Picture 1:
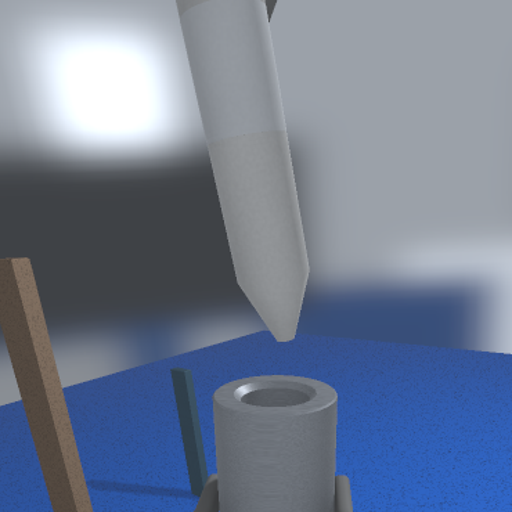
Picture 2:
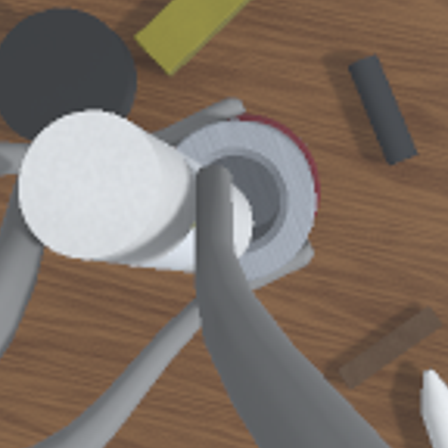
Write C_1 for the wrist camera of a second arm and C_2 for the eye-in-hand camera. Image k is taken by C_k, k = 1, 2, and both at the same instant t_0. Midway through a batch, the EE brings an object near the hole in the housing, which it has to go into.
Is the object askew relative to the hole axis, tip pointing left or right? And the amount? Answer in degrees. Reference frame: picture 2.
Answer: right, 6°
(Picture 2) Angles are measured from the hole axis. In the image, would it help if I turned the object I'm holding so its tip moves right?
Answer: No
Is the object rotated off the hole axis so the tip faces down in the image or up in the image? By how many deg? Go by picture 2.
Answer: down, 8°
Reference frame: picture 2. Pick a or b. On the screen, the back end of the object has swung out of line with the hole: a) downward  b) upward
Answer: b
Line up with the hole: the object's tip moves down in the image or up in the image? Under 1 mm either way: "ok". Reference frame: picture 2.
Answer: up
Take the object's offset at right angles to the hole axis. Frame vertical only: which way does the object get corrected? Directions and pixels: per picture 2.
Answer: Toward the top
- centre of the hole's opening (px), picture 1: (275, 392)
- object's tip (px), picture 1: (285, 339)
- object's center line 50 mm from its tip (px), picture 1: (236, 81)
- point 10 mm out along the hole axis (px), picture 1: (274, 351)
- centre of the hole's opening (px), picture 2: (234, 200)
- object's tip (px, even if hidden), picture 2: (219, 229)
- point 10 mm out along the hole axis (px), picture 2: (231, 204)
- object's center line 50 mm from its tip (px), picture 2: (154, 206)
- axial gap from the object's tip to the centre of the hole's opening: 14 mm
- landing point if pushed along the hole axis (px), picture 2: (225, 222)
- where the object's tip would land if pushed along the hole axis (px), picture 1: (286, 397)
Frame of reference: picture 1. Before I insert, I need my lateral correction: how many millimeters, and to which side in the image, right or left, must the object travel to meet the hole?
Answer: 3 mm, left
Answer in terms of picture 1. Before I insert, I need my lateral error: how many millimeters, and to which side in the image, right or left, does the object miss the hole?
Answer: 3 mm, right
